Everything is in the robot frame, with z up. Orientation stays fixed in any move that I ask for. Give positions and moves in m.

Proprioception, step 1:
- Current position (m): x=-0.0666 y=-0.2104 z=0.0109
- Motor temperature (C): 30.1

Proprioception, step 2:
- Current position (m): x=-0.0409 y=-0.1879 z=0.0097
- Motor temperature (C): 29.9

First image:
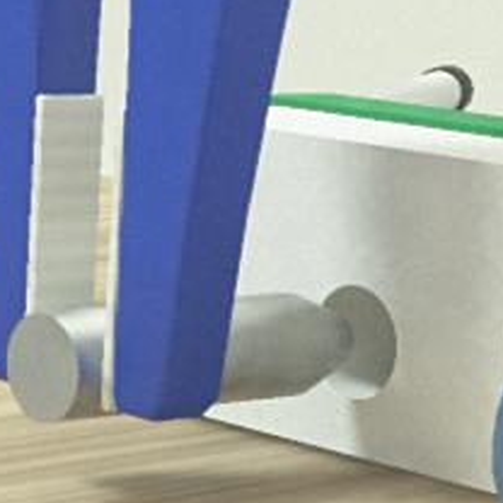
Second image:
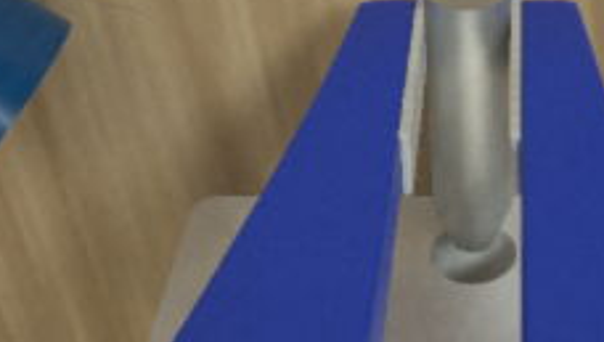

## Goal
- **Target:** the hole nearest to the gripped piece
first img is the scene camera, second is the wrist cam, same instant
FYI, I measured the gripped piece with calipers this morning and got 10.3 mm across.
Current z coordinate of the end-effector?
0.0097
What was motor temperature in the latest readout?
29.9 C
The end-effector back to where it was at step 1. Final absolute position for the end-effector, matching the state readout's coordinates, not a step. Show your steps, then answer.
Now at x=-0.0409 y=-0.1879 z=0.0097
Move by x=-0.0257 y=-0.0225 z=0.0012
x: -0.0409 - 0.0257 = -0.0666
y: -0.1879 - 0.0225 = -0.2104
z: 0.0097 + 0.0012 = 0.0109
Final answer: x=-0.0666 y=-0.2104 z=0.0109
